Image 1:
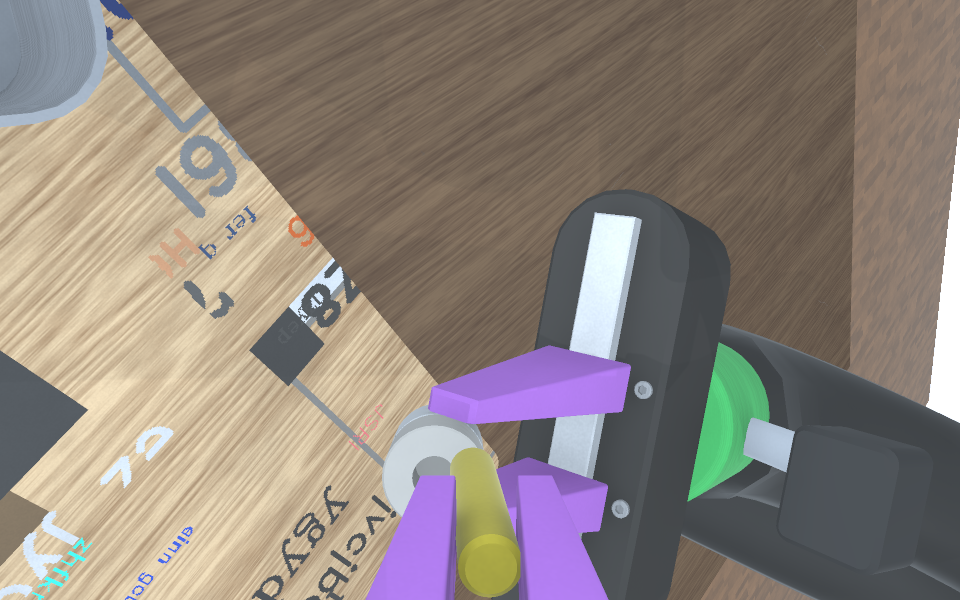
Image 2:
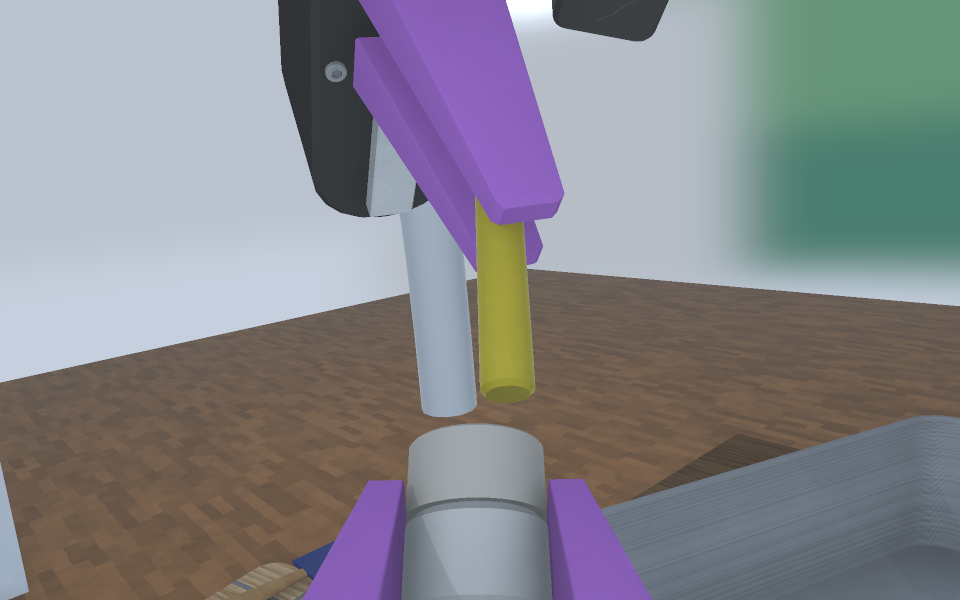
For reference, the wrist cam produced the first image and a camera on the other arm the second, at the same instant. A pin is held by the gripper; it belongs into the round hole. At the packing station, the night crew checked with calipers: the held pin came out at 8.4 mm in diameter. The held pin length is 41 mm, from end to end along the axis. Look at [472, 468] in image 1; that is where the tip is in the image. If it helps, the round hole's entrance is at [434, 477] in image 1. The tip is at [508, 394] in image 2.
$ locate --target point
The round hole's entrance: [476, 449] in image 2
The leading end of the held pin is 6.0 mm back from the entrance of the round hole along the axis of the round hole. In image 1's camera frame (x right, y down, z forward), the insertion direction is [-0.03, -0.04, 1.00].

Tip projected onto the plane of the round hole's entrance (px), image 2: [509, 432]
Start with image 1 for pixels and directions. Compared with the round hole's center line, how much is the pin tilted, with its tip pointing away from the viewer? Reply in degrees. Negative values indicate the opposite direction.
-1
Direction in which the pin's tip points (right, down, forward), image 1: [-0.07, -0.07, 1.00]
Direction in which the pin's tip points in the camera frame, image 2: [0.02, 0.86, -0.52]
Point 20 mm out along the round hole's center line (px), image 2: [475, 336]
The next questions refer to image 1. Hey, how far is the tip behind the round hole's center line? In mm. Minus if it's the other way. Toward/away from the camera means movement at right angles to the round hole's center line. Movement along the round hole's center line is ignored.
-3.8
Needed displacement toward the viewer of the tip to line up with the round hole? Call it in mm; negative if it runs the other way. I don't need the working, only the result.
-3.8
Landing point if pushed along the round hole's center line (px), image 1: [471, 459]
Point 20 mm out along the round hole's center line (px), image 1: [429, 513]
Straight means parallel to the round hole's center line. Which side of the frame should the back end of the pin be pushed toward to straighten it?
Left
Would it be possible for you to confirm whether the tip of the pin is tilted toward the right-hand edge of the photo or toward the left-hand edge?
It is tilted toward the left-hand edge.
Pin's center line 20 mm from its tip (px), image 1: [479, 507]
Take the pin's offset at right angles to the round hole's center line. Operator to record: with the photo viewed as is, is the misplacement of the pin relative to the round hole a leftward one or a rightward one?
Rightward
